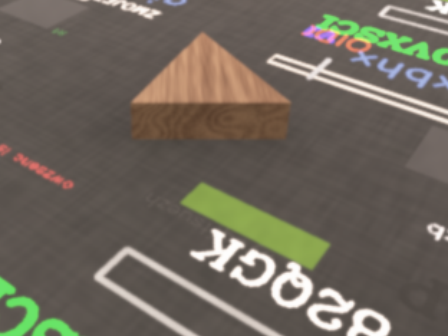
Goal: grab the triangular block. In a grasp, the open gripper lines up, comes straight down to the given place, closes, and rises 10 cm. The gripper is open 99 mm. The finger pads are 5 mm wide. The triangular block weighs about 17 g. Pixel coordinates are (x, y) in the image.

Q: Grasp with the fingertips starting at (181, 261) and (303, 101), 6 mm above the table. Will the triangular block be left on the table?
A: Yes.
